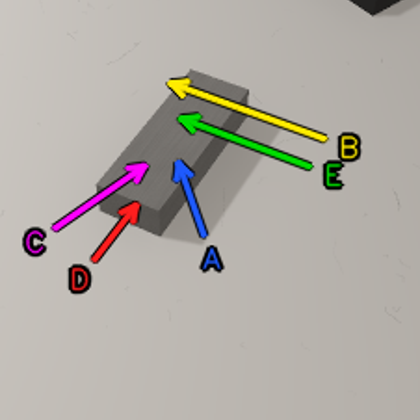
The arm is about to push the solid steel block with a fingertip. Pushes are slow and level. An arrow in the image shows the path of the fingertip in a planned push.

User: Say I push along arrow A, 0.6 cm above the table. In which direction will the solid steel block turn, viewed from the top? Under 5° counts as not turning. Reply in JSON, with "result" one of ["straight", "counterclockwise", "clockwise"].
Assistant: {"result": "clockwise"}
